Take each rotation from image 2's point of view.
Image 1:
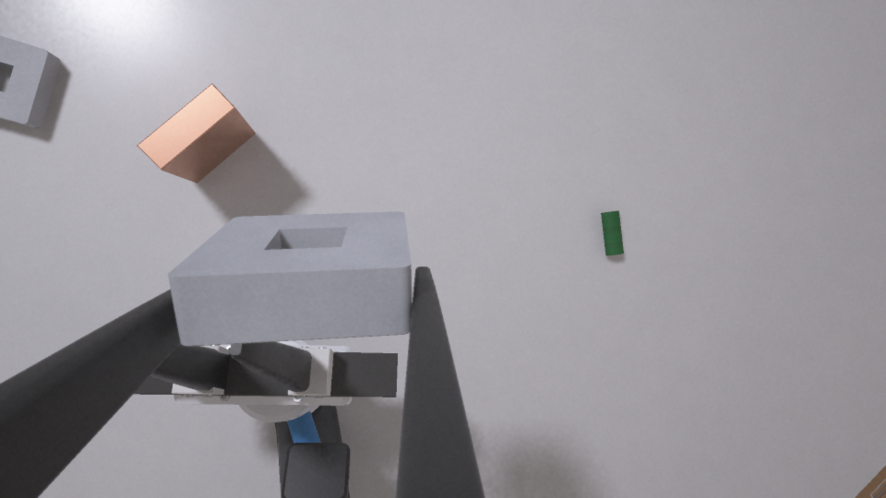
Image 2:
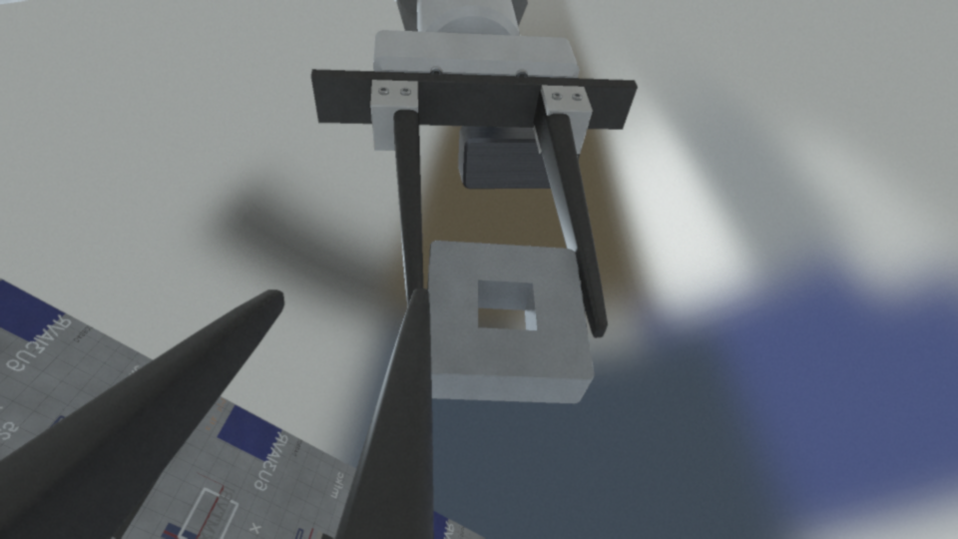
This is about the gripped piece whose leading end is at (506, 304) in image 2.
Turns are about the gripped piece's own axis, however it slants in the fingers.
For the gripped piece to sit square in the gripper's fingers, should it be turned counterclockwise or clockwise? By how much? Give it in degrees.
4 deg counterclockwise
